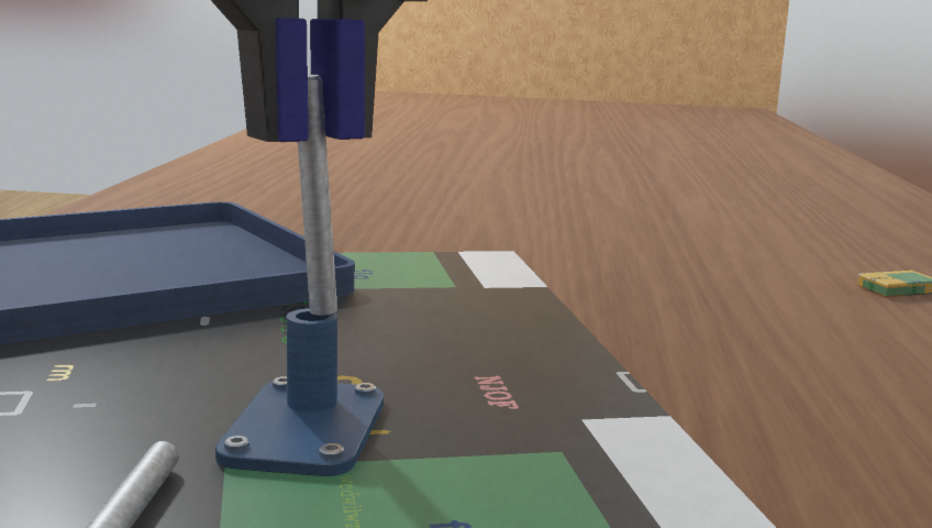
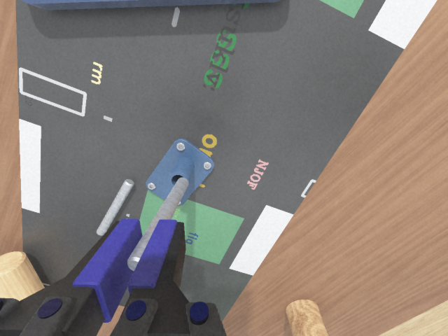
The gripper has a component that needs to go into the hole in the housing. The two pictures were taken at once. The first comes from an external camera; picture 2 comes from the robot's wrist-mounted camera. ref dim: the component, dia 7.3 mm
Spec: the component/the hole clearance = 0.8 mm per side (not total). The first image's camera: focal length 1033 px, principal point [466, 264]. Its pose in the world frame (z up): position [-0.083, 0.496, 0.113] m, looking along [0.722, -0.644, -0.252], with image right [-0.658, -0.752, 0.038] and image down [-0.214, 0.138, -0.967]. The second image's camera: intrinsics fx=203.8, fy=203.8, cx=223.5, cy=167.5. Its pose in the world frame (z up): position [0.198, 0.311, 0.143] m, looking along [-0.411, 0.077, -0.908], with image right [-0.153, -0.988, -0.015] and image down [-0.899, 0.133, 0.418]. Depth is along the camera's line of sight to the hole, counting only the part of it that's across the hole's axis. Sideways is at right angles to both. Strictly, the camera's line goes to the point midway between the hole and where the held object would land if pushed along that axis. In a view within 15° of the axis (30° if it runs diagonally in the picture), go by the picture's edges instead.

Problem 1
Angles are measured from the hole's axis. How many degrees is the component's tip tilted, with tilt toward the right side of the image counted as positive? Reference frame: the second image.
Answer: 4°
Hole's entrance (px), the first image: [312, 316]
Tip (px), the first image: [323, 313]
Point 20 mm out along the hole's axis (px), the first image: [312, 243]
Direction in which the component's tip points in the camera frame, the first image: [0.03, 0.96, 0.29]
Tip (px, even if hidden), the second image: [183, 181]
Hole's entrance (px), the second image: [178, 181]
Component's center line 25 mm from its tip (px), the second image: [170, 204]
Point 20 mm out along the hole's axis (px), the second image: [170, 198]
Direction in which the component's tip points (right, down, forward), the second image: [0.09, -0.42, 0.90]
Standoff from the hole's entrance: 0 mm
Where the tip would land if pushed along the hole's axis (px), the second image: [183, 181]
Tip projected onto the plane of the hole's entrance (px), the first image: [323, 314]
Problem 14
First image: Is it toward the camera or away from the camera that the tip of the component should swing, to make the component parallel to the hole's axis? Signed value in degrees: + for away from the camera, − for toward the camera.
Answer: -2
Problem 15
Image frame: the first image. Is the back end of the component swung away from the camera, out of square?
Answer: No
